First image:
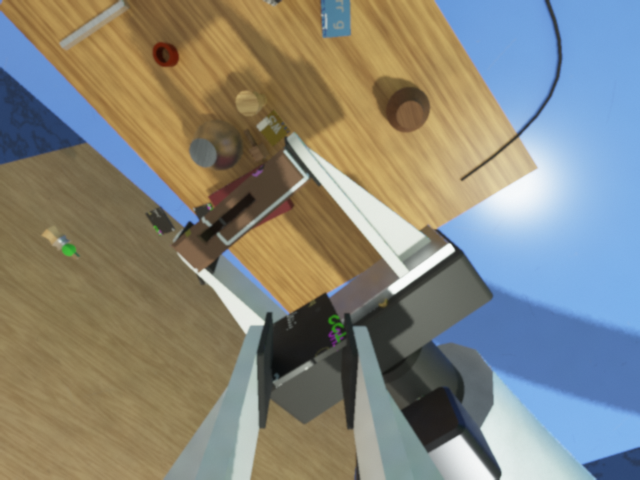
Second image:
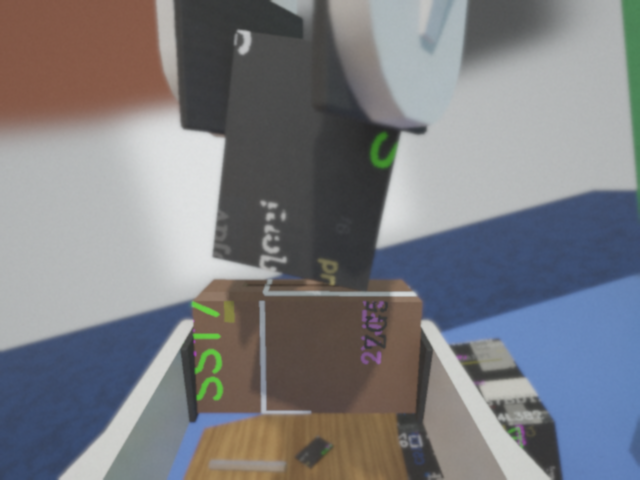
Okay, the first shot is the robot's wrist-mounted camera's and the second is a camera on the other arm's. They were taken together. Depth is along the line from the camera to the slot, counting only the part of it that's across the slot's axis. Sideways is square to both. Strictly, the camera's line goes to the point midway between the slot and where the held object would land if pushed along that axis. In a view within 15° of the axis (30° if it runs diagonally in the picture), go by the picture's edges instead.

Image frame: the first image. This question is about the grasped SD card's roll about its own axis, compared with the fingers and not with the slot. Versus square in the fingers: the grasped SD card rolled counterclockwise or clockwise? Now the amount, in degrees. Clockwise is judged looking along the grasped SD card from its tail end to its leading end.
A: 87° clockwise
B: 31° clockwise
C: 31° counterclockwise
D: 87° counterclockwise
C
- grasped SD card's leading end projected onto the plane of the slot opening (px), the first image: (299, 293)
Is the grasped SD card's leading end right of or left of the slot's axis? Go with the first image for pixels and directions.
right
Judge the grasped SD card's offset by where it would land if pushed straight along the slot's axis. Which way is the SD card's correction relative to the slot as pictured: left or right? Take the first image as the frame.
Left
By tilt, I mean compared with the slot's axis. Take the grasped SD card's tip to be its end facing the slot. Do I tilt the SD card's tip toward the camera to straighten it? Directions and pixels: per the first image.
Yes.
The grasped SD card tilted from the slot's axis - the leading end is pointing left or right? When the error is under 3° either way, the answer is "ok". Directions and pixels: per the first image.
left
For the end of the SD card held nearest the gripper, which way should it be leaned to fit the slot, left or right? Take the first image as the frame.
left
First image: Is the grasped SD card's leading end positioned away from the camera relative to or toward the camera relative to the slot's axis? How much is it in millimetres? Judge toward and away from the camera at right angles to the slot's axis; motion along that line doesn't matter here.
away, 18.8 mm
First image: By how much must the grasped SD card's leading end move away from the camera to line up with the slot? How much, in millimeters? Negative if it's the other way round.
-18.8
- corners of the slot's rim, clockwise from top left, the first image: (198, 236), (249, 192), (256, 200), (205, 243)
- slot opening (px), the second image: (293, 283)
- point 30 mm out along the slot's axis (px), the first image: (202, 243)
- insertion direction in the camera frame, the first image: [-0.01, -0.30, 0.95]
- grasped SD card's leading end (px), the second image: (288, 273)
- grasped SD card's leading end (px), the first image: (298, 311)
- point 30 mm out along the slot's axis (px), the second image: (293, 171)
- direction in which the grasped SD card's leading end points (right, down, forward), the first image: [-0.17, -0.24, 0.96]
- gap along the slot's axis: 14.2 mm
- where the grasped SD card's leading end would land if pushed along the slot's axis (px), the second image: (288, 360)
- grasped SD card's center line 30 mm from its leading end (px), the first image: (311, 358)
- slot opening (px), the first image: (227, 218)
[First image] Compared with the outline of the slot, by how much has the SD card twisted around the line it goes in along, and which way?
Clockwise, 10°.
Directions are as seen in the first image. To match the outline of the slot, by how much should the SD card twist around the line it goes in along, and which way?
Anticlockwise, 10°.
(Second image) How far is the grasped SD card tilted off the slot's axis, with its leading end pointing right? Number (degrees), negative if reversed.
-9
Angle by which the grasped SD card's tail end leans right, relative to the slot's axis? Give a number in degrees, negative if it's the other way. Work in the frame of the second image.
+9
